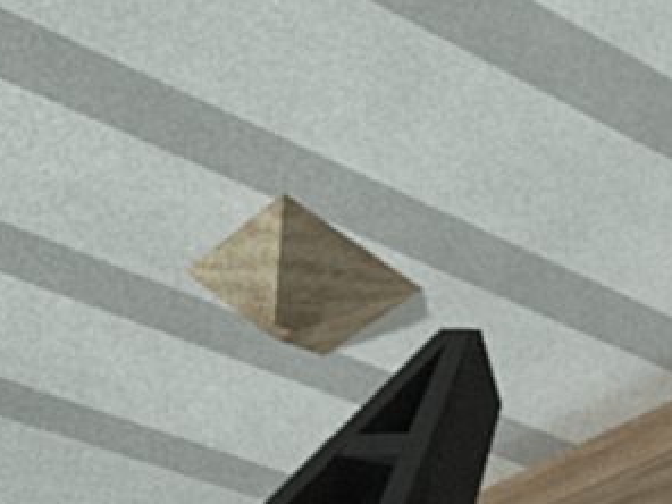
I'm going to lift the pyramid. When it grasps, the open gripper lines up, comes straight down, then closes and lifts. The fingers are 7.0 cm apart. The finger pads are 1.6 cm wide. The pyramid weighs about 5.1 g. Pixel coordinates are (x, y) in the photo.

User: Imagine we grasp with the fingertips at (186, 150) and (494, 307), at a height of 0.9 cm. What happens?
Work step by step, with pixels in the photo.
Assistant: Way in: clear.
Between the pads: nothing. They close 0.8 cm short of it.
Answer: The fingers miss it, and close on air.
